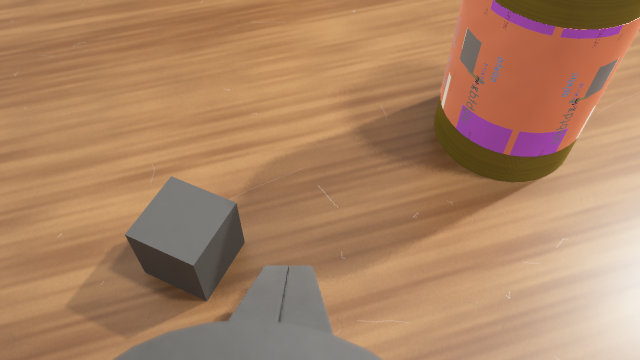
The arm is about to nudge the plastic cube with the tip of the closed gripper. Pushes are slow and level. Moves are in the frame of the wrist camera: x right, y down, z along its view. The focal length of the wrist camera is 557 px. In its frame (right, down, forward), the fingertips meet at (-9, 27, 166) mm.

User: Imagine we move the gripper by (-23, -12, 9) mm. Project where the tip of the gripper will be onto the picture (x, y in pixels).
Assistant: (218, 228)

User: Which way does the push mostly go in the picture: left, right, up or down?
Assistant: left

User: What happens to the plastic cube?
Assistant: It slides, and turns counterclockwise by about 15° (seen from above).

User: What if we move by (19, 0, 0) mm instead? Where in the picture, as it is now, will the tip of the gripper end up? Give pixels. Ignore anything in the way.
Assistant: (351, 271)

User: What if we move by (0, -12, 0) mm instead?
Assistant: (288, 231)
